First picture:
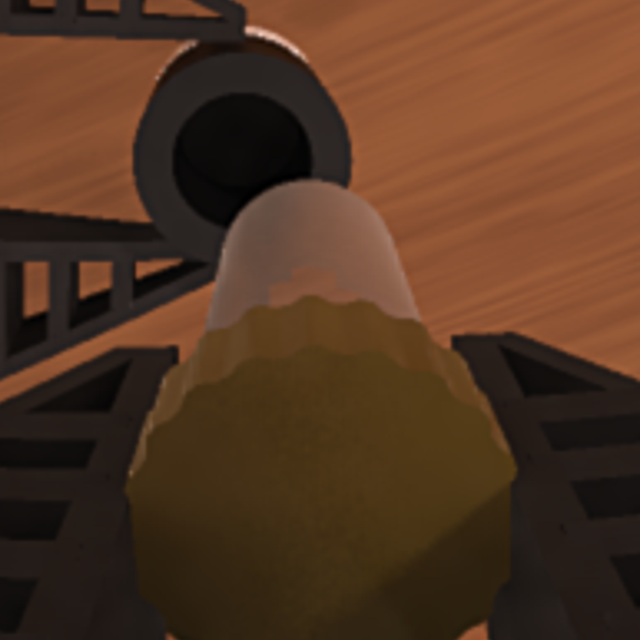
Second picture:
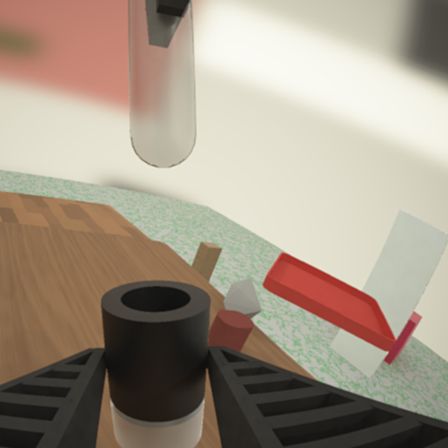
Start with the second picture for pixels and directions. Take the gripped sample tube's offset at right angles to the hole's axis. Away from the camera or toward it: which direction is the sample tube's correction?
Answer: Toward the camera.
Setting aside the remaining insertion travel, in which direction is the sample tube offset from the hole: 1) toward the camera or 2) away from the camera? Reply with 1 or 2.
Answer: 2
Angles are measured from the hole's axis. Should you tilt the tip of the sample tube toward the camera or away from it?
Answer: toward
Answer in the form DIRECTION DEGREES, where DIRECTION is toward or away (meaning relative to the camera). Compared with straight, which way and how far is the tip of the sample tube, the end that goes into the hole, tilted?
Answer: away 3.4
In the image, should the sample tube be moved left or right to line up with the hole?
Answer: Left
